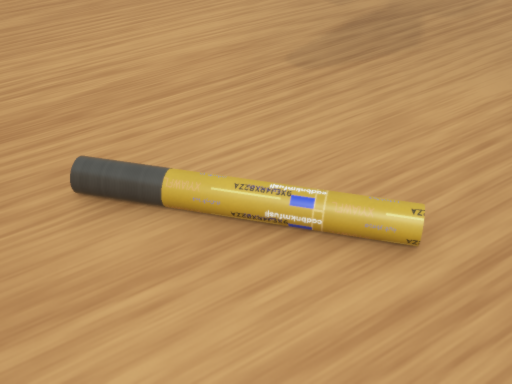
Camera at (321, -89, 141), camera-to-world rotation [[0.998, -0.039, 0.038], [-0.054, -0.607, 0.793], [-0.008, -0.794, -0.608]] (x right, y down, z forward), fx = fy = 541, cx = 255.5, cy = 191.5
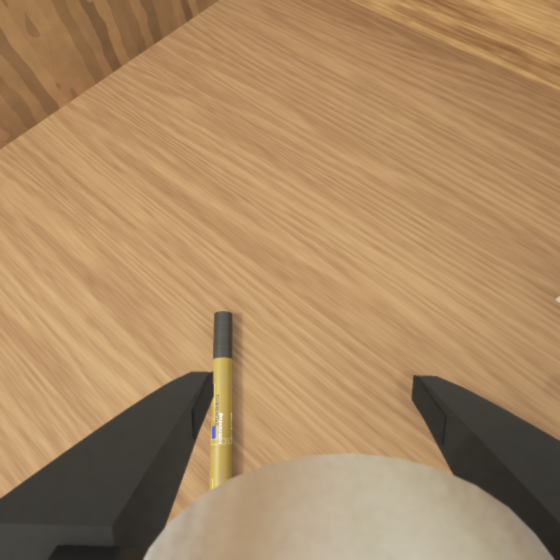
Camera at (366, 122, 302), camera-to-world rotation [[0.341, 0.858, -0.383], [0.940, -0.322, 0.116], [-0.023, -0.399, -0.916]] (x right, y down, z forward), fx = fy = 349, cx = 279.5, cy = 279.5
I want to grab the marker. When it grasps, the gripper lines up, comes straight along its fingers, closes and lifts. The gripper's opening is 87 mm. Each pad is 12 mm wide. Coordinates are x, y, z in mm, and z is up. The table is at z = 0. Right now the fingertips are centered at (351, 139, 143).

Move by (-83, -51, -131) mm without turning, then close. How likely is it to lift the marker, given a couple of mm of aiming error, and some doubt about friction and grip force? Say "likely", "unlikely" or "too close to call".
too close to call

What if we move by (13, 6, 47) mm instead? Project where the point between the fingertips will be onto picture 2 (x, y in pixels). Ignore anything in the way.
(356, 399)

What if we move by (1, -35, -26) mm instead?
(244, 419)

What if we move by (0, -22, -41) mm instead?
(269, 409)

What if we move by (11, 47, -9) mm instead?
(413, 374)

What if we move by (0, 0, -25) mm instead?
(309, 391)

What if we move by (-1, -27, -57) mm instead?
(263, 412)

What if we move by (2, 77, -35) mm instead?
(438, 346)

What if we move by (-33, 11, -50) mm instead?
(303, 336)
